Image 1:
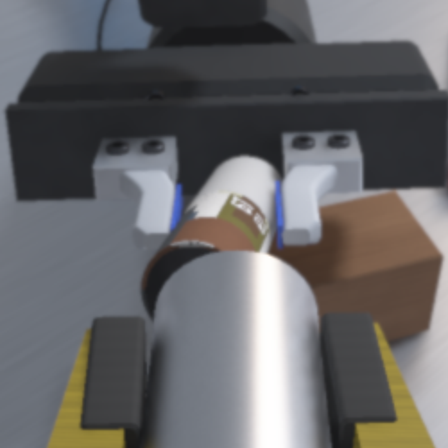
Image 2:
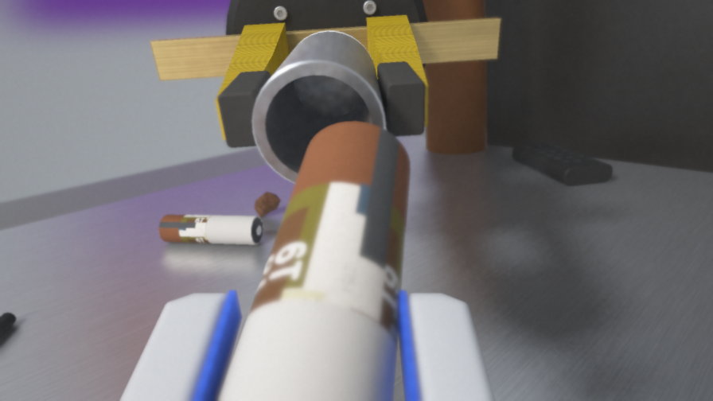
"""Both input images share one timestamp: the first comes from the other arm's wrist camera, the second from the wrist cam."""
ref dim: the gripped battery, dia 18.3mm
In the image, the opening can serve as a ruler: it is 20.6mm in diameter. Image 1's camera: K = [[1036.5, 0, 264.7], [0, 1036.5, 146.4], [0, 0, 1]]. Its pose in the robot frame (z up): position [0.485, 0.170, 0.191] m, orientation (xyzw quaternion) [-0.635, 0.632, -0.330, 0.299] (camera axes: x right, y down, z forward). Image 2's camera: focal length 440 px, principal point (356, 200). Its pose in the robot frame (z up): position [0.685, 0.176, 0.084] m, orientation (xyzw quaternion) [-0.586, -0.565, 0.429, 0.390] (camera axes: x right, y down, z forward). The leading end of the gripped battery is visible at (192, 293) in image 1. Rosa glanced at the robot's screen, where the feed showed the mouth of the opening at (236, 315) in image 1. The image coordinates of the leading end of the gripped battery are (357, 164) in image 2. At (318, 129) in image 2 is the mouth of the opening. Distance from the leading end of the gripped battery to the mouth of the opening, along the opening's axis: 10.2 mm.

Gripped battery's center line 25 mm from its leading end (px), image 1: (217, 248)
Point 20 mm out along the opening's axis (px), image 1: (236, 244)
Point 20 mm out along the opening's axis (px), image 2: (308, 171)
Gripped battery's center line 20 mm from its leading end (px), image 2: (339, 253)
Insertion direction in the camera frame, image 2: [0.00, -0.46, 0.89]
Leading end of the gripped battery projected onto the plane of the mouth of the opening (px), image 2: (357, 144)
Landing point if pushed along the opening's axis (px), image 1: (190, 331)
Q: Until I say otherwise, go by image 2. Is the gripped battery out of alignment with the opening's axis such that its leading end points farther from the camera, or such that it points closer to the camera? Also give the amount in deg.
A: 18° closer
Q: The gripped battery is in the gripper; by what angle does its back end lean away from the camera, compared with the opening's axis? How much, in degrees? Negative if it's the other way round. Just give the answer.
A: 18
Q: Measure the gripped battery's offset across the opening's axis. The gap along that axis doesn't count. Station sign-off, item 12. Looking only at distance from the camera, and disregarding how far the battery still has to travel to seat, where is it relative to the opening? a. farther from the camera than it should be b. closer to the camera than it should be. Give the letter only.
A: a
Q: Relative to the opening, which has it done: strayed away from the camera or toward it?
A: away
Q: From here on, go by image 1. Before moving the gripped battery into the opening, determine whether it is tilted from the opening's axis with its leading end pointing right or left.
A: Left
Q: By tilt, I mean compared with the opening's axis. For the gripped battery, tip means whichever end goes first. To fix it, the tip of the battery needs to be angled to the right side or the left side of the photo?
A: It needs to be angled to the right side.
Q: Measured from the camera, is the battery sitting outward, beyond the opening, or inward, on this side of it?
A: Outward
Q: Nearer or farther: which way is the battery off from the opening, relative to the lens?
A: Farther
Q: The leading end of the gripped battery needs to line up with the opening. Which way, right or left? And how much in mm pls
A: 7.2 mm right
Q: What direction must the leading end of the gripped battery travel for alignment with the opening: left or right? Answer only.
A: Right
